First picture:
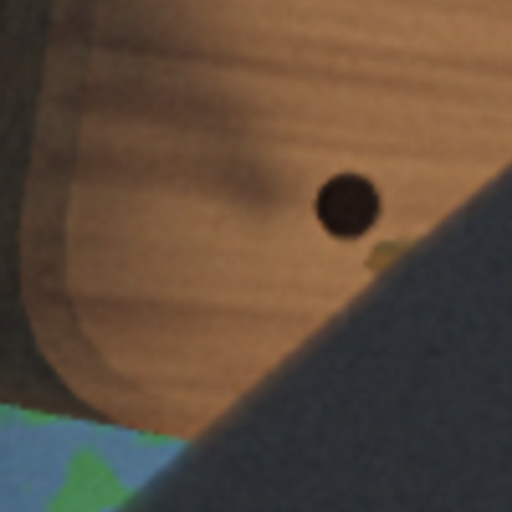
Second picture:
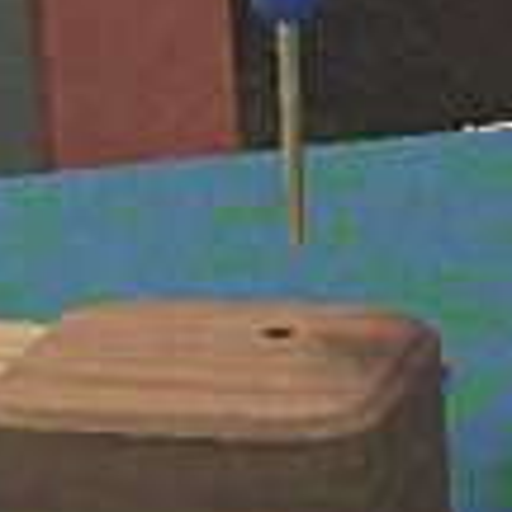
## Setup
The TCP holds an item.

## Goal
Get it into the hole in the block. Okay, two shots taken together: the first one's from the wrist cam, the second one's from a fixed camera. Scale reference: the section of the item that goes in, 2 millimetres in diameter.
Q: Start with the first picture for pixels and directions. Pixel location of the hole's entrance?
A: (349, 205)

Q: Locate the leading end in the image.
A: (367, 263)

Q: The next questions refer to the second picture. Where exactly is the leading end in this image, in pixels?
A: (297, 252)

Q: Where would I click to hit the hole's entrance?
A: (278, 332)

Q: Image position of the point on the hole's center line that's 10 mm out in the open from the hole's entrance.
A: (272, 243)

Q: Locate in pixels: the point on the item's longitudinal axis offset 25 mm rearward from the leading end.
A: (287, 28)

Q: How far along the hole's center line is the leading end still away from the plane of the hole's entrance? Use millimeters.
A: 8.1 mm

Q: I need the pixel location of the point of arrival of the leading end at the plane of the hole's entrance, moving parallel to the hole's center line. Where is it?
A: (302, 324)

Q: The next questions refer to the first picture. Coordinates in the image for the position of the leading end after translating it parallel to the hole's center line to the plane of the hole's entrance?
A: (309, 263)

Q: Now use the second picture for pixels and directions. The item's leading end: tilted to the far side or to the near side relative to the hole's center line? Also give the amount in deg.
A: Far side, 2 degrees

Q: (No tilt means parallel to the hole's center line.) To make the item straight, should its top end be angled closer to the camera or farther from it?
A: It should be angled farther from the camera.

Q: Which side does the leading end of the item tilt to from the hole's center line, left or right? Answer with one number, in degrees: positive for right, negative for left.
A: -1

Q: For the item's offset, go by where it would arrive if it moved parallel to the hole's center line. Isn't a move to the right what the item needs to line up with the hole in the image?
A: No

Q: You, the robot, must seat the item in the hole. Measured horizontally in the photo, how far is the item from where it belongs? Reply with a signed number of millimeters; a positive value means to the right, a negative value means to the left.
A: +2.5 mm

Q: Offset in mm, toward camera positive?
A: -2.5 mm

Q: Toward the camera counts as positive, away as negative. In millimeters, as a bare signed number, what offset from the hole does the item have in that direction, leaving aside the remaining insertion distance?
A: -2.5

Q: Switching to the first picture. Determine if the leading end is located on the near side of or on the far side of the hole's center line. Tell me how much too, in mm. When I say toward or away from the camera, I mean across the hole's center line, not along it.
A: Near side, 2.1 mm
